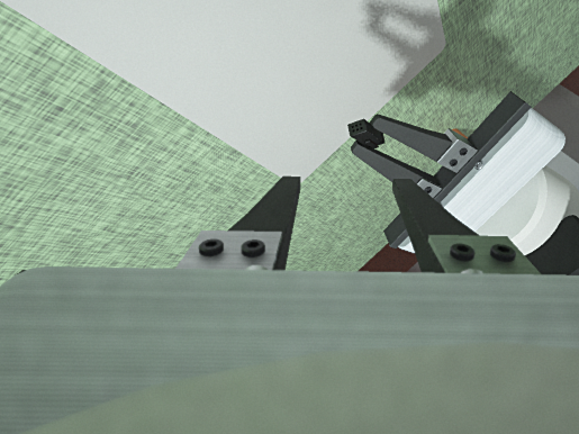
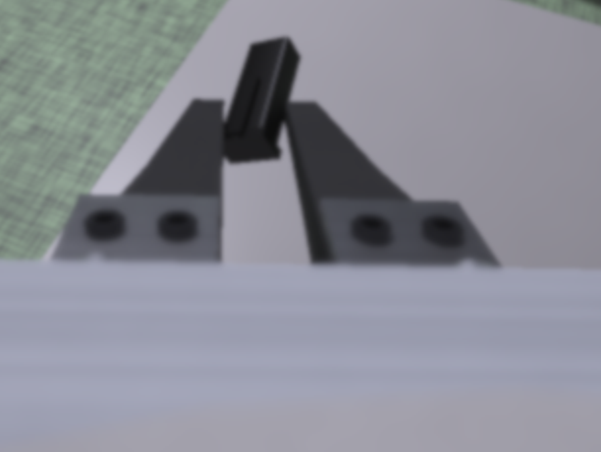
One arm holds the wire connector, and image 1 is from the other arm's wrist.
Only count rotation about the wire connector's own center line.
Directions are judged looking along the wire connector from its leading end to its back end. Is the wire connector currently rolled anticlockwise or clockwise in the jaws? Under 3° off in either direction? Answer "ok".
clockwise
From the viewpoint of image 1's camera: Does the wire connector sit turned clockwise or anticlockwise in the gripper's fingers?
clockwise
